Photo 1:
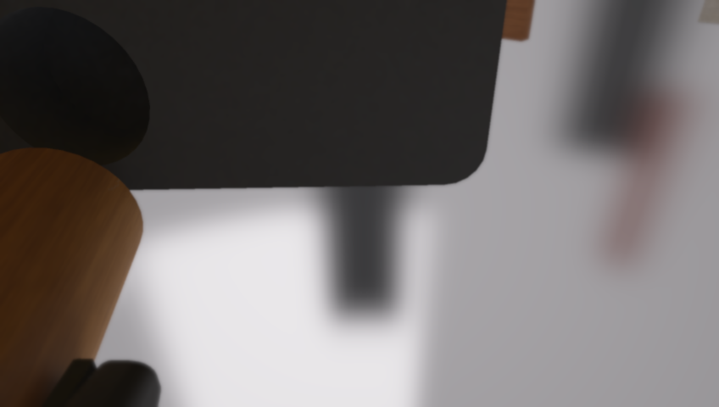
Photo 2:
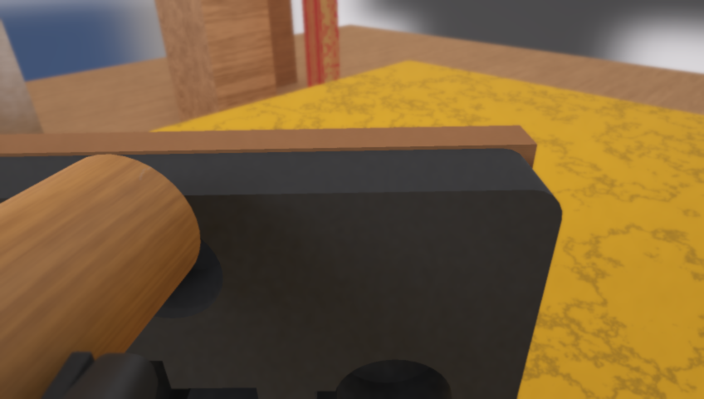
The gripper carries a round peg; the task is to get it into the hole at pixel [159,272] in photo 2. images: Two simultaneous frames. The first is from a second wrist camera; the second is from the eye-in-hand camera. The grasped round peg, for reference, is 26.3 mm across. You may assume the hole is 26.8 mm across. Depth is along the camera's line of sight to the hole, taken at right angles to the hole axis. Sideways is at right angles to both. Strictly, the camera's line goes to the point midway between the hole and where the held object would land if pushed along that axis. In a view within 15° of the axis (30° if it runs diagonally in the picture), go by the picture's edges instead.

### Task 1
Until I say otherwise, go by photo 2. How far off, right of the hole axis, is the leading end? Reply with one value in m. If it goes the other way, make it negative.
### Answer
-0.0093
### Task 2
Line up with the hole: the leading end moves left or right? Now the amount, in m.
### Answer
right, 0.0093 m
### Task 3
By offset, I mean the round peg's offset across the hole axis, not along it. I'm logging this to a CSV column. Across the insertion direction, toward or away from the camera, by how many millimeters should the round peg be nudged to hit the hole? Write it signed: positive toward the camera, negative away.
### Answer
-15.9
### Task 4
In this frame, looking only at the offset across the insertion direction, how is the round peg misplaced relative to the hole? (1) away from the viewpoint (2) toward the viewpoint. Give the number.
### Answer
2
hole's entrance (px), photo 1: (67, 93)
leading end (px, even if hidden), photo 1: (64, 211)
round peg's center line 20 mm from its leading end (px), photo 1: (9, 292)
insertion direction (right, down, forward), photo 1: [0.00, -0.52, 0.86]
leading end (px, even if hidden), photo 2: (135, 219)
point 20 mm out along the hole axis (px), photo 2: (118, 343)
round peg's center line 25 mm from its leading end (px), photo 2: (26, 311)
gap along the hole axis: 0.0079 m
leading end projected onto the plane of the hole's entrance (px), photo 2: (151, 197)
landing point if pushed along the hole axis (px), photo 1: (87, 189)
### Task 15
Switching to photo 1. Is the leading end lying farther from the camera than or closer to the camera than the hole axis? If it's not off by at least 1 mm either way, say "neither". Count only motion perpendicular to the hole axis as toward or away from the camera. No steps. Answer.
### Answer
farther
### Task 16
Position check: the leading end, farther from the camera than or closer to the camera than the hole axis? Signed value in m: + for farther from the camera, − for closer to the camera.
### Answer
0.0119
